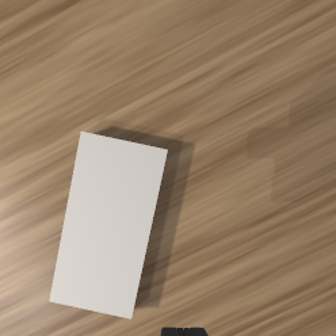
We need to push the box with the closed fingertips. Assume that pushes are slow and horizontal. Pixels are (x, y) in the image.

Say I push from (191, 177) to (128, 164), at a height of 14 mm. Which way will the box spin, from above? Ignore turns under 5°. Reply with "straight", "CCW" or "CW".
CCW
